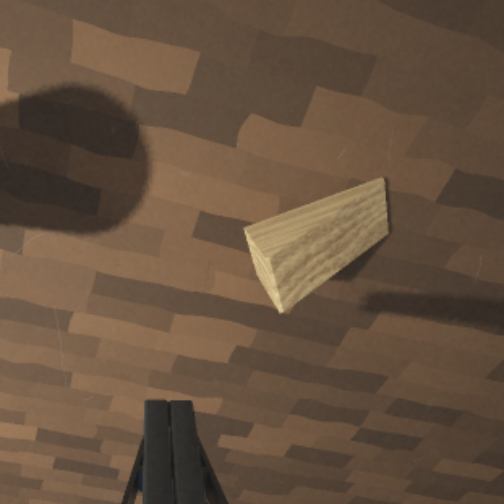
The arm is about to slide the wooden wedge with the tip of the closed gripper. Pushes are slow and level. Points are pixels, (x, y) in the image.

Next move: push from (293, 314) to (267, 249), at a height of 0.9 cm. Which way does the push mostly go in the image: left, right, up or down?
up

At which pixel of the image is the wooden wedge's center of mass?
(305, 246)

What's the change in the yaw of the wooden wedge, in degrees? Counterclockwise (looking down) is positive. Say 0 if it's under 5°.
-34
